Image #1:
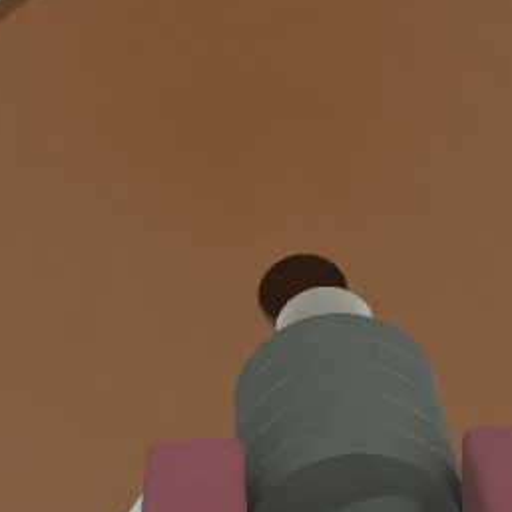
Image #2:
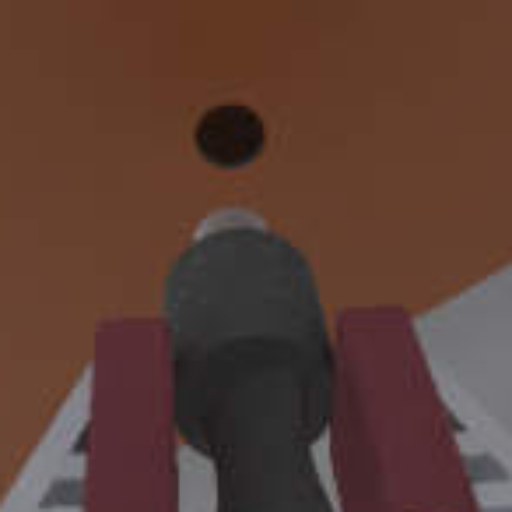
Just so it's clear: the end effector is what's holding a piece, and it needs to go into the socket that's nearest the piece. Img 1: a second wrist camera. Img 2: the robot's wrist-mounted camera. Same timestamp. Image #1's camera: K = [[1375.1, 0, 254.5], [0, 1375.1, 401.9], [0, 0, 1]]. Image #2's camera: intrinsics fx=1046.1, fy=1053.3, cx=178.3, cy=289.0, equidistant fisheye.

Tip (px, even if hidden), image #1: (324, 329)
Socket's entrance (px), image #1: (303, 295)
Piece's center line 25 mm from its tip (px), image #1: (348, 492)
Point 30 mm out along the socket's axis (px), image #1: (331, 454)
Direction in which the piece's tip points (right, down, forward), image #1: [-0.02, -0.51, 0.86]
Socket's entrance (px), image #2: (230, 136)
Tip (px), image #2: (232, 239)
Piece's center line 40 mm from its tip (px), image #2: (263, 468)
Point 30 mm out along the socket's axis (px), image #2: (242, 252)
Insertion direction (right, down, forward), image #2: [0.00, -0.52, 0.85]
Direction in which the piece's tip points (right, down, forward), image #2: [-0.02, -0.51, 0.86]
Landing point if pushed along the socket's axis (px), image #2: (226, 173)
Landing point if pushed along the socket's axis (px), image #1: (308, 247)
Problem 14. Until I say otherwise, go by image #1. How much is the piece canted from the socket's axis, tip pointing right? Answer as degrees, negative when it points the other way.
+1.6
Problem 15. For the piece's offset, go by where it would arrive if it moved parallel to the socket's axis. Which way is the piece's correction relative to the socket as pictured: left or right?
Left
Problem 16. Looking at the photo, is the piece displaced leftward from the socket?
No
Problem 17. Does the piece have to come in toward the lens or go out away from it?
out
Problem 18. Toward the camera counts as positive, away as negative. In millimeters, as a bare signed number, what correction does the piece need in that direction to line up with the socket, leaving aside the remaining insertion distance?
-5.0
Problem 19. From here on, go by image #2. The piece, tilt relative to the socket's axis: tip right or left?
Left
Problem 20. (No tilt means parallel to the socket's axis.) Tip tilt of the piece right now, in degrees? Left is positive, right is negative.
+1.5°
